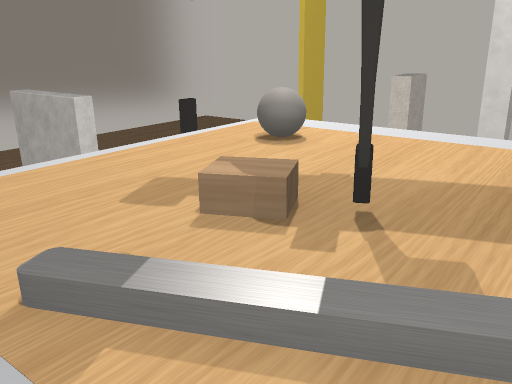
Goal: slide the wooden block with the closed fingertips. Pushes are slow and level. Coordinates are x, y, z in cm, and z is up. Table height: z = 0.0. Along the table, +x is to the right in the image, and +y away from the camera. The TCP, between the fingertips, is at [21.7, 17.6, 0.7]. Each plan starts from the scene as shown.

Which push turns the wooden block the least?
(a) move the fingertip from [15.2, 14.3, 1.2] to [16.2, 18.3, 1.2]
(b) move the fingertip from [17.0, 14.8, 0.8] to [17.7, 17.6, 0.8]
(a)

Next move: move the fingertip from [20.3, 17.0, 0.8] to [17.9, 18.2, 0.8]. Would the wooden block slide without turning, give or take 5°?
Yes.

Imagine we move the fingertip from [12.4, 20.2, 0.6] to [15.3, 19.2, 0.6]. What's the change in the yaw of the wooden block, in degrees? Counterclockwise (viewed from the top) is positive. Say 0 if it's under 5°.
0

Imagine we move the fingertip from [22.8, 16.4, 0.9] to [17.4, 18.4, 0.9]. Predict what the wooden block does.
It slides along with almost no turn.

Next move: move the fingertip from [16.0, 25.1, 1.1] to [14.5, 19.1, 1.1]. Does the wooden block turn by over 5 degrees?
Yes

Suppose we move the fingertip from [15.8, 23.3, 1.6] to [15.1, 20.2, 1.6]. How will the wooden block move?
It slides, and turns counterclockwise by about 20° (seen from above).

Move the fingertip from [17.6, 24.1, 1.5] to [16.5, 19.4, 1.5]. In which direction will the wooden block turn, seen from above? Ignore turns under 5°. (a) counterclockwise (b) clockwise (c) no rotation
c

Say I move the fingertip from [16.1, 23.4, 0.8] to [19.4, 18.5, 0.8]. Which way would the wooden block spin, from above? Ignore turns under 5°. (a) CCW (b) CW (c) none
b

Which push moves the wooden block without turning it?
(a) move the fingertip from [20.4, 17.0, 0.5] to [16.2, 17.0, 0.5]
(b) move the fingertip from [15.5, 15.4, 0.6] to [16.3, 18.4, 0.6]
(b)
